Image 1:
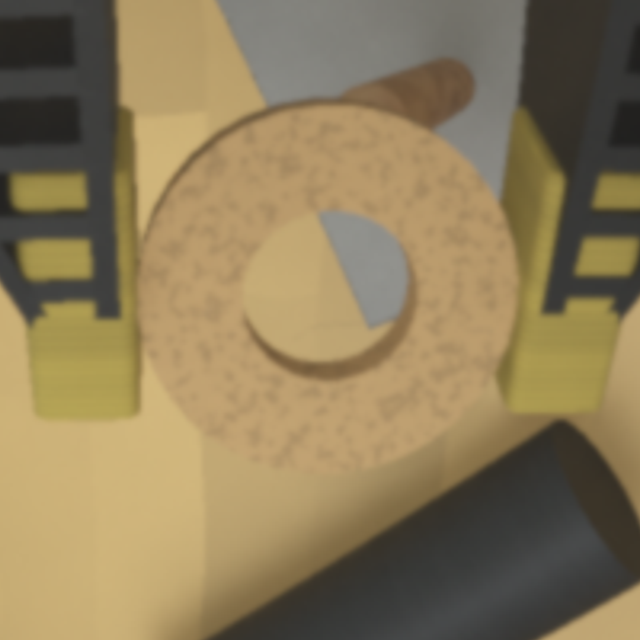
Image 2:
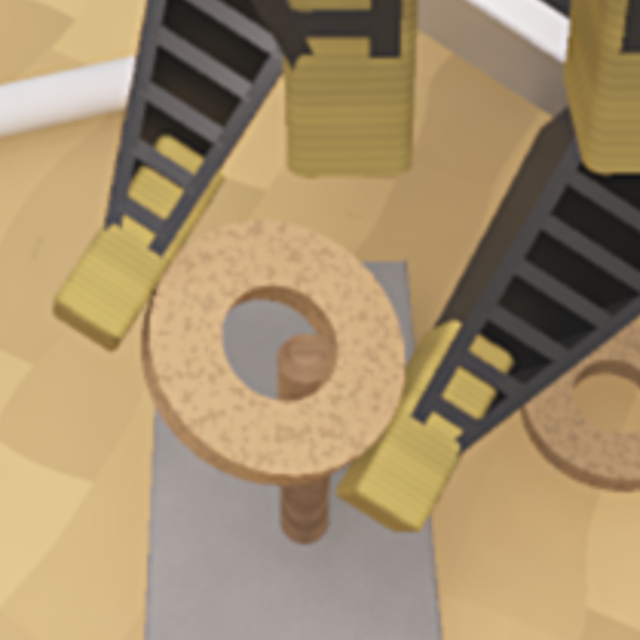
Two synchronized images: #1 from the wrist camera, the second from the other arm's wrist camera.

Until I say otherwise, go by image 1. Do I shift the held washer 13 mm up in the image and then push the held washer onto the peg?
No. Tilt the held washer's back end 22° left, pivoting on its leading end. Then make that move, and push it straight on.
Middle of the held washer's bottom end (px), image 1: (324, 281)
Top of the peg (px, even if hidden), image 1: (363, 126)
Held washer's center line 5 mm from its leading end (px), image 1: (330, 297)
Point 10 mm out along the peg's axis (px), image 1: (340, 137)
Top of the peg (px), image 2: (306, 350)
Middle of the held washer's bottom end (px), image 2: (268, 356)
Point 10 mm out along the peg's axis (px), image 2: (306, 311)
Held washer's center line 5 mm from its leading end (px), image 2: (280, 342)
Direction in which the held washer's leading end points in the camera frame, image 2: [-0.32, 0.46, 0.83]
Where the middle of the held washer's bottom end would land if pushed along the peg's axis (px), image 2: (270, 420)
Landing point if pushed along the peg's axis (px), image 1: (364, 245)
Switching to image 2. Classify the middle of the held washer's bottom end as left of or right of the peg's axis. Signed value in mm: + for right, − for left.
-5
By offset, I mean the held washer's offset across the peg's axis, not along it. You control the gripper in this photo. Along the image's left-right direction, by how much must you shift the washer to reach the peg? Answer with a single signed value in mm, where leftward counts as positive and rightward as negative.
-5 mm
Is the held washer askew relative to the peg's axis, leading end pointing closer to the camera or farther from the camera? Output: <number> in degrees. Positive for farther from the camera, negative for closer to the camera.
+12
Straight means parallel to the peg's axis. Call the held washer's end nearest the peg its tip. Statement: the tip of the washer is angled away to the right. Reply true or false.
false
